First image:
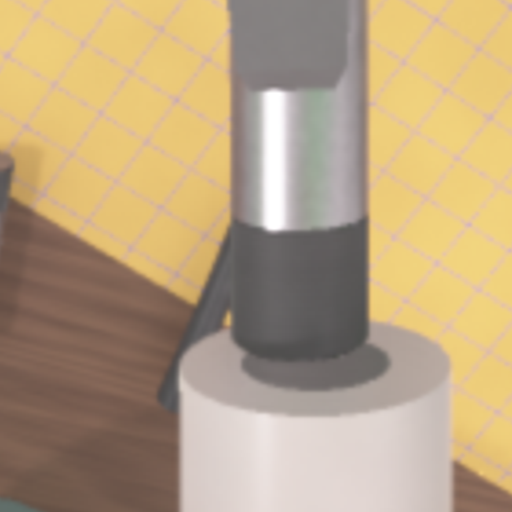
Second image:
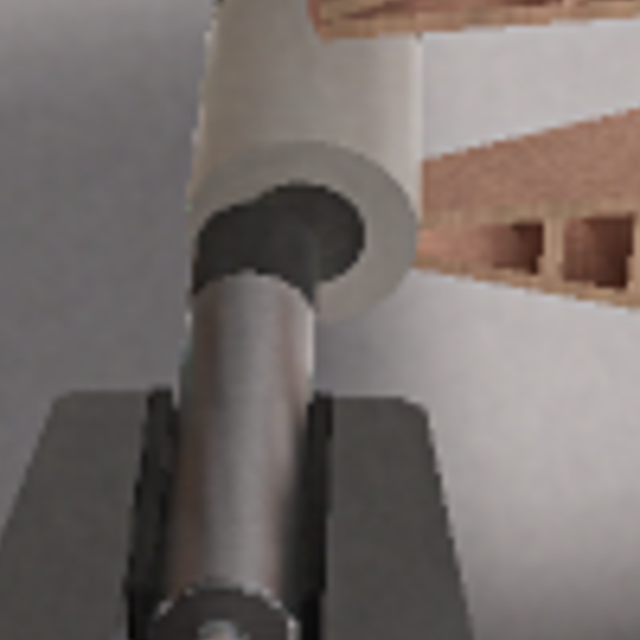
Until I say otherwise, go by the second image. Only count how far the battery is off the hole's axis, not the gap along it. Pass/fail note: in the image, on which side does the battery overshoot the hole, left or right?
Left
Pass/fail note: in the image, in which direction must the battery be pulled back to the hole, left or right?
Right
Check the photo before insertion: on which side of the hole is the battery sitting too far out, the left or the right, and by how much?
The left, 4 mm
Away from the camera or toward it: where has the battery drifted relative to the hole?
Away from it
